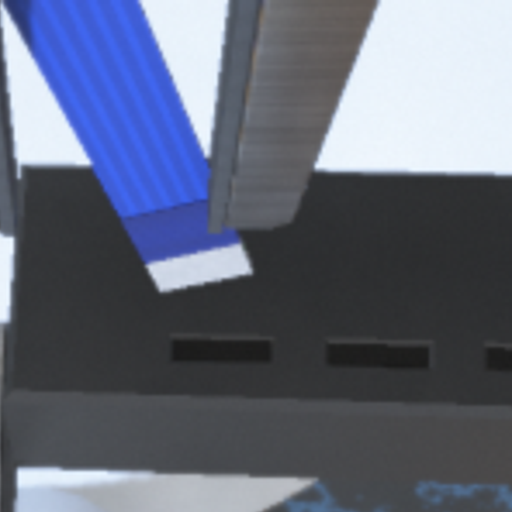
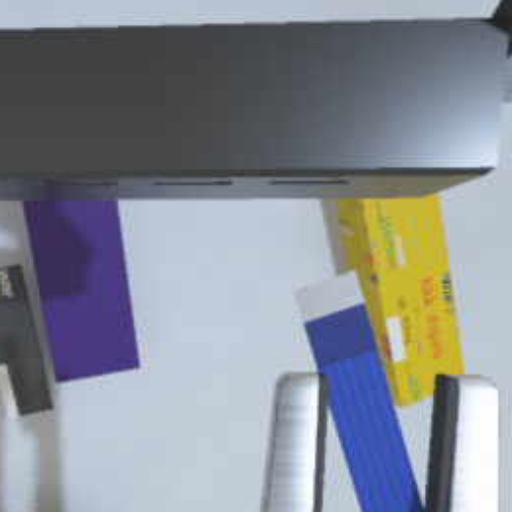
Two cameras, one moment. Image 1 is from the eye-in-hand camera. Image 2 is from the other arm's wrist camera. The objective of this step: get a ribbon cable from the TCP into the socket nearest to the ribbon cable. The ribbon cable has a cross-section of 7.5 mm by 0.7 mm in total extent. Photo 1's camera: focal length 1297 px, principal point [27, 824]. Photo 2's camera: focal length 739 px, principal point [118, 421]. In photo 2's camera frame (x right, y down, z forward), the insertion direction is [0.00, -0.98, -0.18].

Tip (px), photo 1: [205, 278]
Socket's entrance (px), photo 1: [221, 349]
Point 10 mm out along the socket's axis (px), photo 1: [232, 289]
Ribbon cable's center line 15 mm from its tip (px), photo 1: [149, 162]
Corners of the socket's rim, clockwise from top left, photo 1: [172, 336], [273, 339], [272, 361], [171, 358]
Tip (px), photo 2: [323, 281]
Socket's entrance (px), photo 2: [309, 182]
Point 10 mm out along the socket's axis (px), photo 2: [305, 268]
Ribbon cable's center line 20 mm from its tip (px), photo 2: [369, 432]
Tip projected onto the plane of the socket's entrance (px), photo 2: [328, 182]
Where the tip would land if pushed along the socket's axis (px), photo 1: [196, 347]
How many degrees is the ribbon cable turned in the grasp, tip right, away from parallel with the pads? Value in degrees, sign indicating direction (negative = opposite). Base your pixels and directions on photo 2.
-20
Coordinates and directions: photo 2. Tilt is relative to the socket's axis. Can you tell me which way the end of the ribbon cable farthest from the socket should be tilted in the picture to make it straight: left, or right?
Left
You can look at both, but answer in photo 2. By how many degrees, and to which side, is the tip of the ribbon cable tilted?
19° to the left
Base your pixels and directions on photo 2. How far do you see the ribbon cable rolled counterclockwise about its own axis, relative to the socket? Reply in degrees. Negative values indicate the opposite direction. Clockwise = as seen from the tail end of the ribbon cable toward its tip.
+3
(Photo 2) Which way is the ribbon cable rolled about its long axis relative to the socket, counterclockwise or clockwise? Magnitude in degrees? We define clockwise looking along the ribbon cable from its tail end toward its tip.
3 degrees counterclockwise
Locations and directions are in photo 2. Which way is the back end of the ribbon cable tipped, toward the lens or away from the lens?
Away from the lens
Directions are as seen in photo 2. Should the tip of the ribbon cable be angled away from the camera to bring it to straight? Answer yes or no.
yes
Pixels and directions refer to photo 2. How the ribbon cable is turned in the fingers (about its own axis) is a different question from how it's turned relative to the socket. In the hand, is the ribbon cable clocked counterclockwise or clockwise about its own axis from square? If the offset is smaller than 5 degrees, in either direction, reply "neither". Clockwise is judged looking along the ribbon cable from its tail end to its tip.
neither
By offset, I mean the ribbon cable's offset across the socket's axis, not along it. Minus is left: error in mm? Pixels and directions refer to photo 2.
2.3 mm
